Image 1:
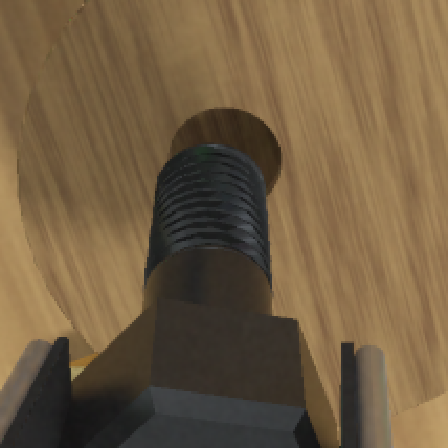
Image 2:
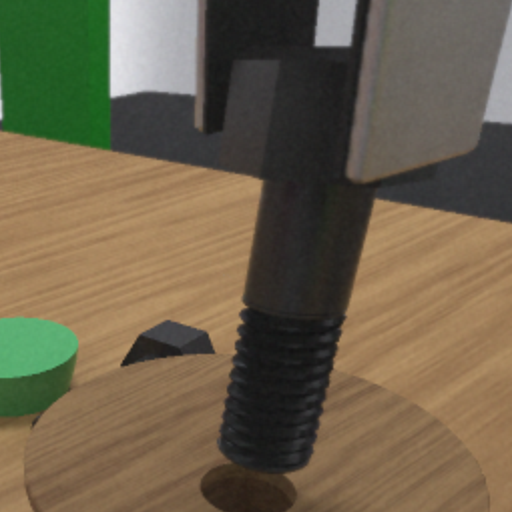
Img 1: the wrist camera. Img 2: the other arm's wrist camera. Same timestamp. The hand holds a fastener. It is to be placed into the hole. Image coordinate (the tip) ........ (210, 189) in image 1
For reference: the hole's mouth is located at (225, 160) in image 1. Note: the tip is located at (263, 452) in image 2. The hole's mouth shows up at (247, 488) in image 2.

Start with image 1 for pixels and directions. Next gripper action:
Tilt the fastener's rear end 4 degrees to the left and 6 degrees toward the viewer, pivoting on its tip. Move the fastener 1.4 mm to the right and 1.1 mm toward the viewer. Then guide it straight in.
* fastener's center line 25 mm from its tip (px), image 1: (208, 290)
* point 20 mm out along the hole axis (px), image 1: (217, 217)
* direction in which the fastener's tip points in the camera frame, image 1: [-0.06, -0.49, 0.87]
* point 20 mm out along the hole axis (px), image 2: (260, 392)
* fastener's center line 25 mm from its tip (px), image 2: (292, 313)
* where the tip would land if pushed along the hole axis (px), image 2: (257, 492)
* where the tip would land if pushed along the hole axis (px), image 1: (214, 166)
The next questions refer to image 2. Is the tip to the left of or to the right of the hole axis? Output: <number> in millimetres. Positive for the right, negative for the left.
1.7
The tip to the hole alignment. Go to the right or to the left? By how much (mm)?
1.7 mm left
